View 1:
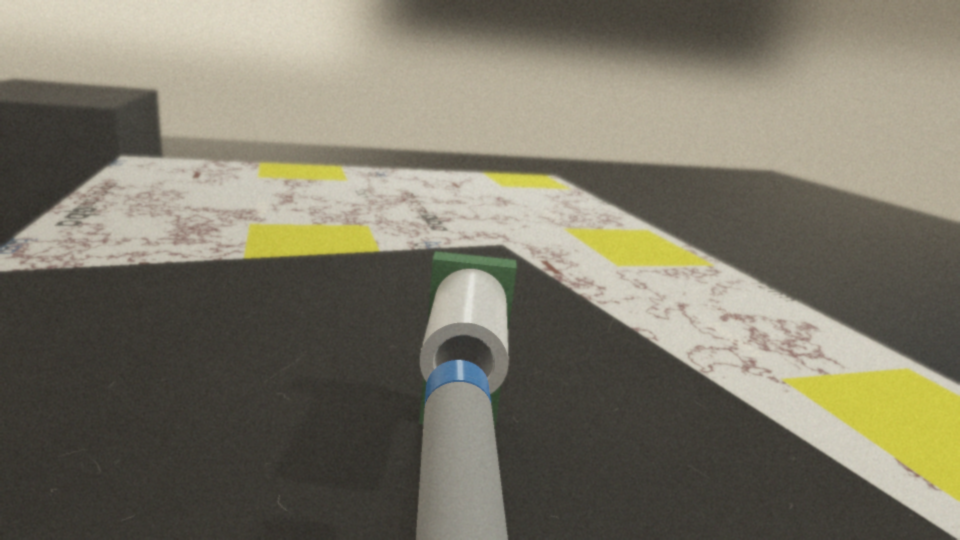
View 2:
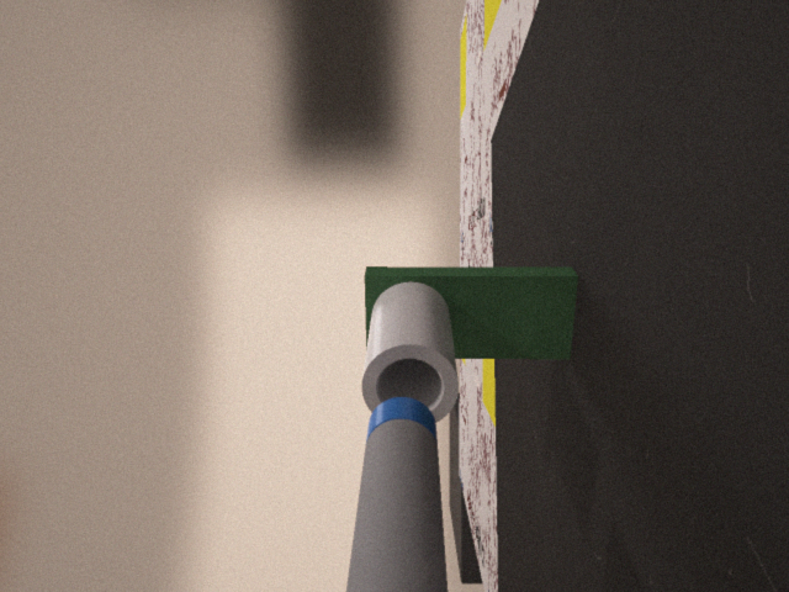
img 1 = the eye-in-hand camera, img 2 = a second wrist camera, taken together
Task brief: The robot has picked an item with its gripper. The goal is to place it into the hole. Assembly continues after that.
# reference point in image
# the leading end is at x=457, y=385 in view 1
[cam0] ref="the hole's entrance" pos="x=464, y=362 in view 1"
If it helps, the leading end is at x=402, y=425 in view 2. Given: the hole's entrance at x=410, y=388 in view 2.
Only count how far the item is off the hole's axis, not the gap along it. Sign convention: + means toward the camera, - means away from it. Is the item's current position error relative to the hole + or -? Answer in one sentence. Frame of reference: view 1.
The error is +.
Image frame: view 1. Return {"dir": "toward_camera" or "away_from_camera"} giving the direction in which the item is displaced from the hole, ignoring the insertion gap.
{"dir": "toward_camera"}
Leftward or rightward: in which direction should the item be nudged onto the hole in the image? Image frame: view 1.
Rightward
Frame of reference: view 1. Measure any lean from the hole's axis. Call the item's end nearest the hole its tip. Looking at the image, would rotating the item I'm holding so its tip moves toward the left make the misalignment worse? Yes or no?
Yes
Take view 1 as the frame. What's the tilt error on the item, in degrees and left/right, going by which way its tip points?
4.5° left
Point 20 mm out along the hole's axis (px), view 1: x=459, y=400
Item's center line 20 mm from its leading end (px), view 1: x=458, y=431
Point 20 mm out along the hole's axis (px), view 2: x=409, y=431
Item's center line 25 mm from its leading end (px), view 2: x=400, y=486
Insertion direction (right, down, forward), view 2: [0.02, -0.35, 0.94]
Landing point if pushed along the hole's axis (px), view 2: x=403, y=391
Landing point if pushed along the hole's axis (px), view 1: x=460, y=356
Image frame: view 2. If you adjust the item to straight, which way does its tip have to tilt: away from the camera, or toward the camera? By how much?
Toward the camera, 4.5 degrees
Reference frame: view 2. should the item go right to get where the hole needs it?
yes
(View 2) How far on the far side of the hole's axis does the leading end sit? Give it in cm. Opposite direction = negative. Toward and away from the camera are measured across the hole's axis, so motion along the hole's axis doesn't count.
+0.11
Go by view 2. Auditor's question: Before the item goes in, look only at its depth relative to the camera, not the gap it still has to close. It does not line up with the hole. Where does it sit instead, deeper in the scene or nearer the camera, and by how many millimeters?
Deeper in the scene, 1.1 mm
